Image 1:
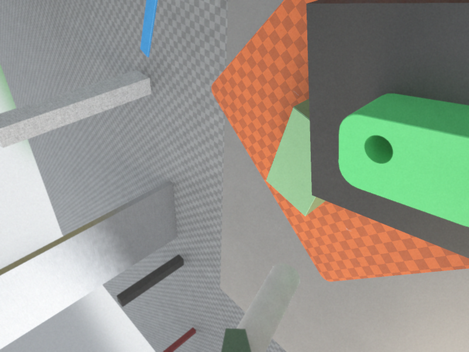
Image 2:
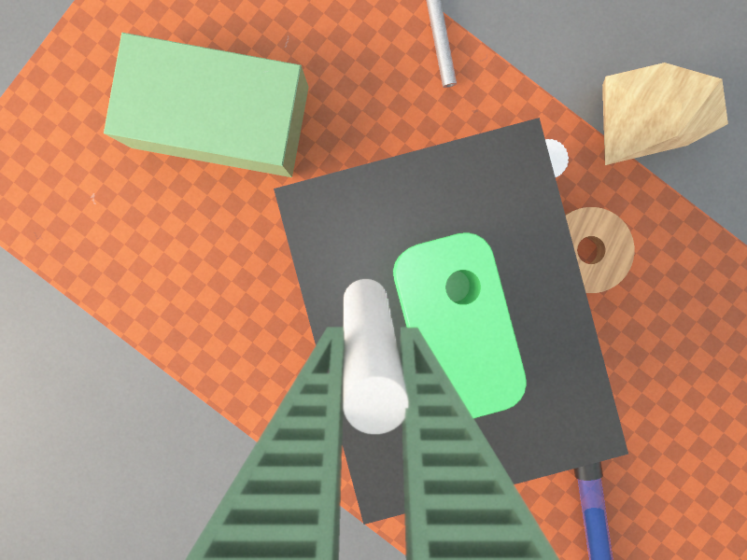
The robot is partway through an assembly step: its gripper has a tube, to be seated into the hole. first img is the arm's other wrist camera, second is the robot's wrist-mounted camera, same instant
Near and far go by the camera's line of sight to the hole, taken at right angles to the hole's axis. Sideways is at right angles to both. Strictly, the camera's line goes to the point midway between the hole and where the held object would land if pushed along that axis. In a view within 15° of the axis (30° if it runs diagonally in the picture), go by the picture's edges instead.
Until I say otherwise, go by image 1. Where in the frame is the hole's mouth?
(378,149)

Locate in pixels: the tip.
(286,273)

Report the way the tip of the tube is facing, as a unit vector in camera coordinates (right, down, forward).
[0.48, -0.52, 0.71]

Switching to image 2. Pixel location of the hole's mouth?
(463,287)

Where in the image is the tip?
(365,298)

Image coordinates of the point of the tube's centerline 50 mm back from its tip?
(374,394)

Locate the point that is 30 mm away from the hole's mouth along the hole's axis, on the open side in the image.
(478,289)

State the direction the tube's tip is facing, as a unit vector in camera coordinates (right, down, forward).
[-0.04, -0.31, 0.95]

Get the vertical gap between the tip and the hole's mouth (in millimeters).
49 mm

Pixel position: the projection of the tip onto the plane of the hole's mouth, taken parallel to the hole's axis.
(367,292)

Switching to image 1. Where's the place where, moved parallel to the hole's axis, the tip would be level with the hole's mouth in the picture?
(360,210)

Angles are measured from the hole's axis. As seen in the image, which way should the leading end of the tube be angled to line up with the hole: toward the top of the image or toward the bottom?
bottom

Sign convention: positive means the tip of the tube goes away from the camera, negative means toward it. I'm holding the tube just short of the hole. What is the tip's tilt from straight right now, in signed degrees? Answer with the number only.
9.6

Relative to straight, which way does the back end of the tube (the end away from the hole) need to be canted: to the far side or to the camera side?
Far side

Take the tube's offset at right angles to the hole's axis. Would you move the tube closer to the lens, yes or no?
Yes

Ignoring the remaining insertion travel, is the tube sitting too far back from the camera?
Yes.

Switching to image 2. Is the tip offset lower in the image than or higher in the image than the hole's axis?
lower

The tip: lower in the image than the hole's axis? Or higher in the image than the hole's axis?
lower
